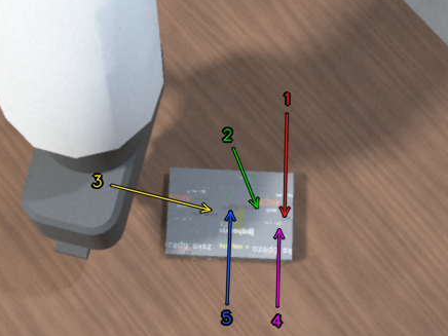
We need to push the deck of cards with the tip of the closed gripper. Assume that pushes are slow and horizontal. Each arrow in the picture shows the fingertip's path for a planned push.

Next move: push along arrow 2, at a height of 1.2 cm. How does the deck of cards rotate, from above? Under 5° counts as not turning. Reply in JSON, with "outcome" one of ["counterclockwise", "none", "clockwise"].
{"outcome": "clockwise"}
